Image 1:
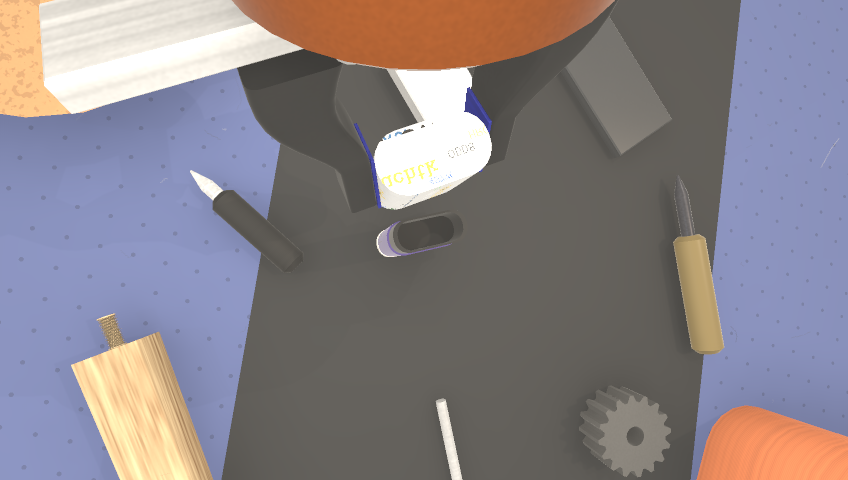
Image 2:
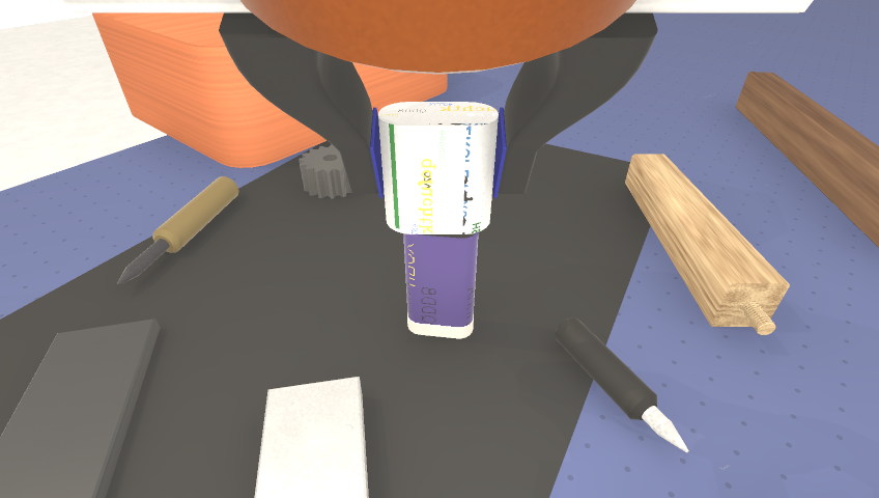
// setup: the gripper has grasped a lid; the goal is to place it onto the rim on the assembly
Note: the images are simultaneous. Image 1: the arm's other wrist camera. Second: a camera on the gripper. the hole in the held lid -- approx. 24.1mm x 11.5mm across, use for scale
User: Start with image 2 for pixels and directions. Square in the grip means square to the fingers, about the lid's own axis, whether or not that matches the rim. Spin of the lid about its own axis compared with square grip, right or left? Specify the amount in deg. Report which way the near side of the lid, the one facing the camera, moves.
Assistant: 0 deg
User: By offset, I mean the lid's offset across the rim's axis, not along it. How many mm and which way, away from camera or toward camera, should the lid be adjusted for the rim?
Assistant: 17 mm away from the camera.
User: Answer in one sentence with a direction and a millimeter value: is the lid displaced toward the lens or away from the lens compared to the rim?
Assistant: It is displaced 17 mm toward the lens.
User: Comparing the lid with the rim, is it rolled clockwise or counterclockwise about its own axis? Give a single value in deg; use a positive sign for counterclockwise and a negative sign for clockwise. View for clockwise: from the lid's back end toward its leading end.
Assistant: 8
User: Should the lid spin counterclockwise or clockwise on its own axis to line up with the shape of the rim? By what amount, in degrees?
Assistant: Clockwise, 8 deg
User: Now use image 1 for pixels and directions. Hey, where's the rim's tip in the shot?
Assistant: [430, 231]
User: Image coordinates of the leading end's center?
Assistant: [414, 176]
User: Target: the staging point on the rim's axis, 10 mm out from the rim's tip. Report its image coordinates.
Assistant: [437, 228]
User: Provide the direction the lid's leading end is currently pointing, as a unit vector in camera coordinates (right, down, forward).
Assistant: [-0.17, 0.04, 0.98]
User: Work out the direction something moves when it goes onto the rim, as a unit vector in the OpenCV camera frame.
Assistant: [-0.17, 0.04, 0.98]
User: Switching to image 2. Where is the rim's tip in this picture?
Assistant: [440, 193]
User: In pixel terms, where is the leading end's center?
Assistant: [438, 218]
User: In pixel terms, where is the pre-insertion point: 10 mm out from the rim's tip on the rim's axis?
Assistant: [441, 163]
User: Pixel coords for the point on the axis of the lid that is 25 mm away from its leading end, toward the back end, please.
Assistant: [438, 129]
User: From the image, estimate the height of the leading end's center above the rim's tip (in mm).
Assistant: 2 mm
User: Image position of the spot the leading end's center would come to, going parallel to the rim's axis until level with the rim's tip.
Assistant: [438, 224]
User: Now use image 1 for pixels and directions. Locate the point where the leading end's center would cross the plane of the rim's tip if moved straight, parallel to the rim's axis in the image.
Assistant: [413, 177]
